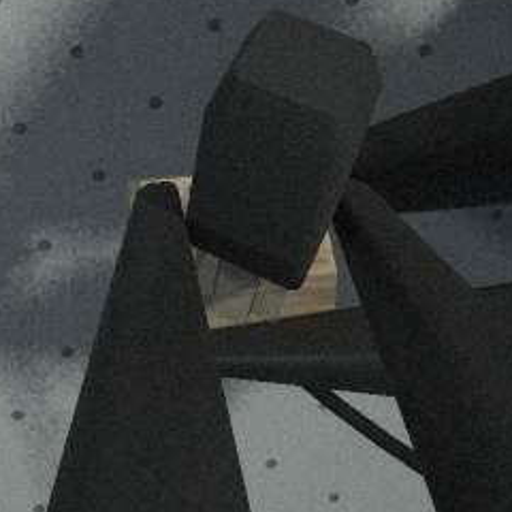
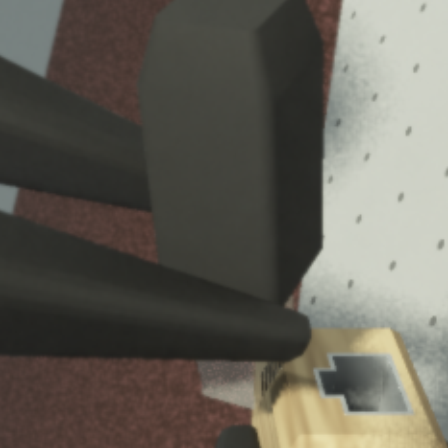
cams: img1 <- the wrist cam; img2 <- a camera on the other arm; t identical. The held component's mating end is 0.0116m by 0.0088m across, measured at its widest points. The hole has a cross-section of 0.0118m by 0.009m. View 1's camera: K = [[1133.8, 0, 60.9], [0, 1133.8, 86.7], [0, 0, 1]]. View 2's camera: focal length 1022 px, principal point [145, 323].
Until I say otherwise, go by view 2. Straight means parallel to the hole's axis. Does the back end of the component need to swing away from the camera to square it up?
Yes
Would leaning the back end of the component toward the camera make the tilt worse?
Yes
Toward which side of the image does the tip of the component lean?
Right
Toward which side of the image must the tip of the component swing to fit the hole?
Left
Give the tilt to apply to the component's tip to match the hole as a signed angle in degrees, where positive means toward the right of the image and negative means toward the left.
-4.5°
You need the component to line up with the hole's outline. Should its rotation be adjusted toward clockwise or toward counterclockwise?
It should be adjusted toward counterclockwise.
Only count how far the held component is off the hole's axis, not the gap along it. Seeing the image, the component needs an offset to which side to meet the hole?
The right
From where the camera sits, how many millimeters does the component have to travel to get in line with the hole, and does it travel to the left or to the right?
14.0 mm, to the right
